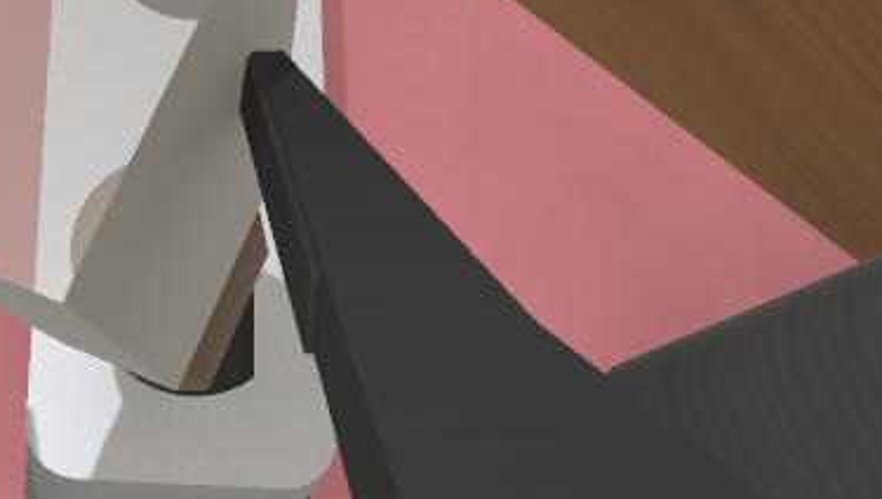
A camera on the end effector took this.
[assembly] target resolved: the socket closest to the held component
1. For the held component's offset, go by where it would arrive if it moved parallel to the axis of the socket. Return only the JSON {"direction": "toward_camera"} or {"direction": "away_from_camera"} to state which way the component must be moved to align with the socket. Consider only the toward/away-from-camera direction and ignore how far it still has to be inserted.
{"direction": "away_from_camera"}

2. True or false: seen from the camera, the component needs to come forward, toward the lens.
False

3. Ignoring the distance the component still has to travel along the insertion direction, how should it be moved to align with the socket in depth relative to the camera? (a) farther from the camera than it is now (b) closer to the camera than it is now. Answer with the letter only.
a

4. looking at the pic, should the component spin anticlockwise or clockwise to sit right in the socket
anticlockwise

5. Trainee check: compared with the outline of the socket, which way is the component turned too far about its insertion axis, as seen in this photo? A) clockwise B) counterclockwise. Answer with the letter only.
A

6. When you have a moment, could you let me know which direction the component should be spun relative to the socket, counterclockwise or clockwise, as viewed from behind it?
Counterclockwise

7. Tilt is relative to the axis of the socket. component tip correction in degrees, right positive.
-11

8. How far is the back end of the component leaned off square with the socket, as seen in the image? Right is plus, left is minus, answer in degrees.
-11°

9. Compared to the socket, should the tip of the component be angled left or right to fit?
Left.
